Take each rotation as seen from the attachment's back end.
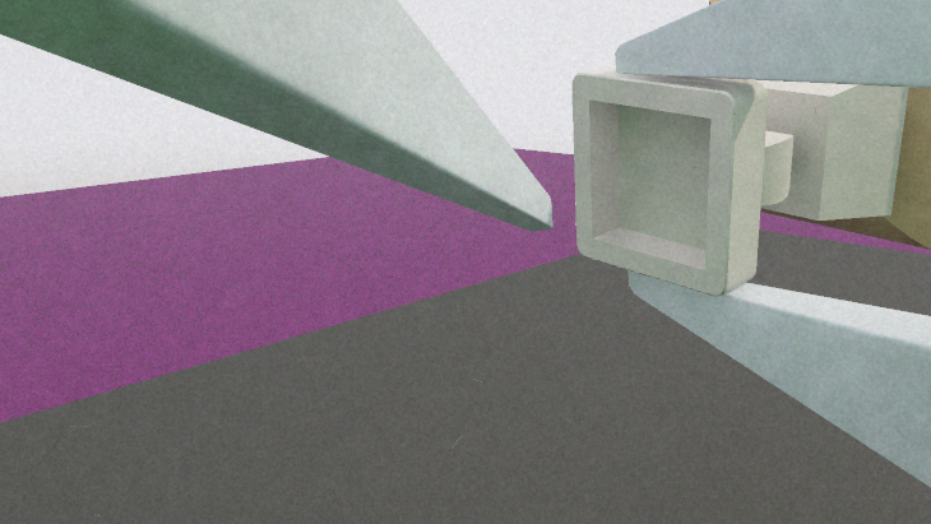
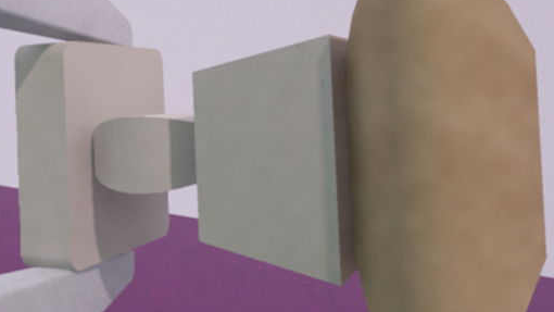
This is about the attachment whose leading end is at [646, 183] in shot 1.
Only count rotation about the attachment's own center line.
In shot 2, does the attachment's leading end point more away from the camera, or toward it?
away
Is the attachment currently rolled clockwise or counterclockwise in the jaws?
counterclockwise
